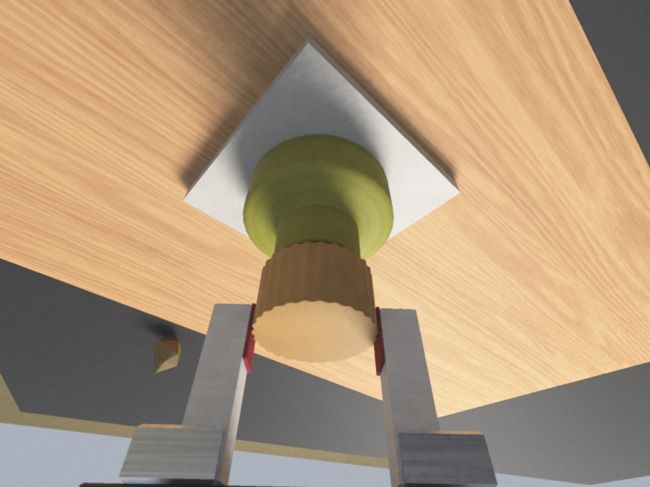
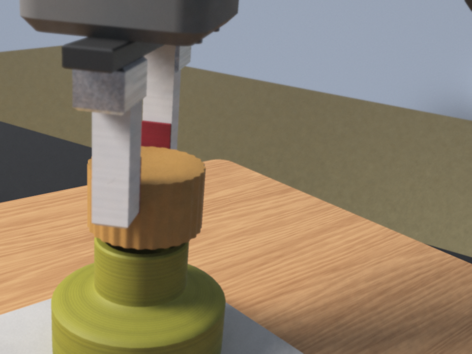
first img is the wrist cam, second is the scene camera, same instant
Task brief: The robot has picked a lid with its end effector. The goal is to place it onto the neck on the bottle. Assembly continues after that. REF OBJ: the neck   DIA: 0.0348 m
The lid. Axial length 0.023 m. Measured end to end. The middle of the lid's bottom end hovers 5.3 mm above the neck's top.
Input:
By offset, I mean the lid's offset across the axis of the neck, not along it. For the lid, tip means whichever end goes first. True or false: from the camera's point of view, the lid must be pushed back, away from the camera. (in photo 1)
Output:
True
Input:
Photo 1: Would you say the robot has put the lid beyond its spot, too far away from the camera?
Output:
No
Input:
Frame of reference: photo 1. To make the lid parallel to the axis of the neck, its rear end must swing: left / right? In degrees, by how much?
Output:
0°
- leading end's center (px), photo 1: (316, 279)
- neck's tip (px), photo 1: (316, 270)
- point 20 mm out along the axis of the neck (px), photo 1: (315, 314)
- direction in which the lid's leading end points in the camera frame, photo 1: [0.01, -0.73, 0.68]
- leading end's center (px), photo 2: (145, 224)
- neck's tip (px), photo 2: (142, 236)
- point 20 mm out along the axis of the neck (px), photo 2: (143, 186)
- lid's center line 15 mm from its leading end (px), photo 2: (146, 186)
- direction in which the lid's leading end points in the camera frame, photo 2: [-0.08, 0.94, 0.34]
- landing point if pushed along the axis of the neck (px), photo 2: (144, 237)
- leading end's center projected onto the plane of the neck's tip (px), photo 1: (317, 268)
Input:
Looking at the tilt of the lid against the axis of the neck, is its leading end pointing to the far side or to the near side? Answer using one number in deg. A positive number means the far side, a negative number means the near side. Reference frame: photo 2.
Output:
0
